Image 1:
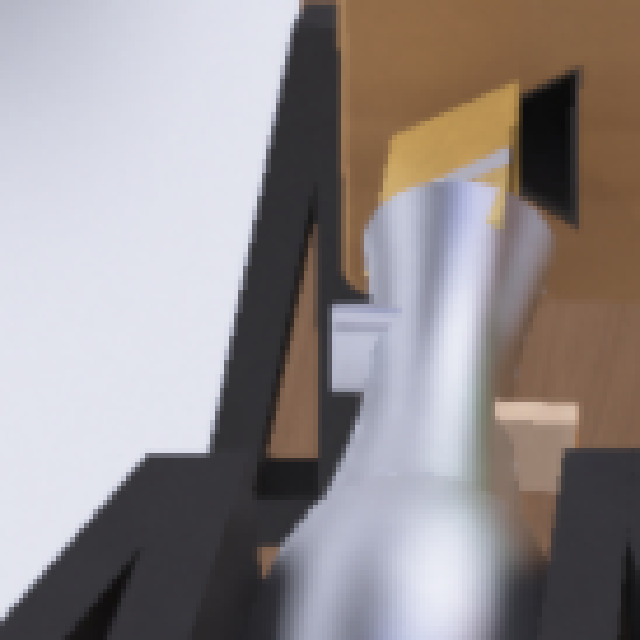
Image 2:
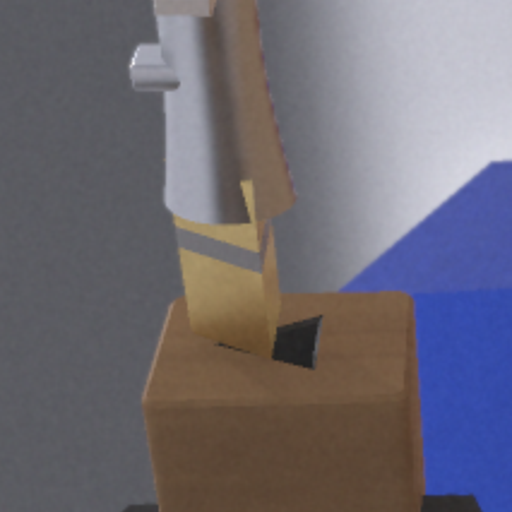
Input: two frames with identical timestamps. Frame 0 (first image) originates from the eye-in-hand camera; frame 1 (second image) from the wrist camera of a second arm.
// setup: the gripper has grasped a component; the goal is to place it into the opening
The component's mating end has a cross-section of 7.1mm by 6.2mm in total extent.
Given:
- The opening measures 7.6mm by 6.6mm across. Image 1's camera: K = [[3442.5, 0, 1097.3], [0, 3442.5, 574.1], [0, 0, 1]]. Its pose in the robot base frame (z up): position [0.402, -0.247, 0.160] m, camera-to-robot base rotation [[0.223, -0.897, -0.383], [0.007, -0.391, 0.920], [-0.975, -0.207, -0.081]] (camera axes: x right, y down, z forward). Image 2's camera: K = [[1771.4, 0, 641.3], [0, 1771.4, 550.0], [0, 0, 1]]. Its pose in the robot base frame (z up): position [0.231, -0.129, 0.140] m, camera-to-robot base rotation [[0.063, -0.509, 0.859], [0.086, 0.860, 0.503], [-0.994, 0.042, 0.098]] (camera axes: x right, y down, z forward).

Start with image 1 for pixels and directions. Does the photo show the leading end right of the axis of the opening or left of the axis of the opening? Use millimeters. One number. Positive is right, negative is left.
-2.6

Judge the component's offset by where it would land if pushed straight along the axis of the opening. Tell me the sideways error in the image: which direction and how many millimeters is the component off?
Left, 2.6 mm

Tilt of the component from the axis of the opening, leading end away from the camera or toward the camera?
toward

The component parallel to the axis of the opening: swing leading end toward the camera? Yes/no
no

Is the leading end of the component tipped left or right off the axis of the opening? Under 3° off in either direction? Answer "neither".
neither

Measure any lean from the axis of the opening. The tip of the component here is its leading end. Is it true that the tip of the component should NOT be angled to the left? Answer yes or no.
yes
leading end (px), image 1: (475, 139)
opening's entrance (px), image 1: (528, 146)
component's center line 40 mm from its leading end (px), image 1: (412, 596)
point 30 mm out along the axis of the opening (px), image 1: (484, 396)
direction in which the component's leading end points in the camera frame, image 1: [-0.08, -0.57, 0.82]
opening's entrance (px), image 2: (284, 342)
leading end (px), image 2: (248, 333)
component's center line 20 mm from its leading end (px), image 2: (215, 80)
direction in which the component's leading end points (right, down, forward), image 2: [-0.04, 0.76, 0.65]
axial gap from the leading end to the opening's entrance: 0.6 mm
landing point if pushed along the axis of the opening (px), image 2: (249, 340)
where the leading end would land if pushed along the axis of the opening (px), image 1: (476, 135)

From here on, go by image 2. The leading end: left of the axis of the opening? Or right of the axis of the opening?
left

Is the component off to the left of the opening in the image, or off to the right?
It's off to the left.
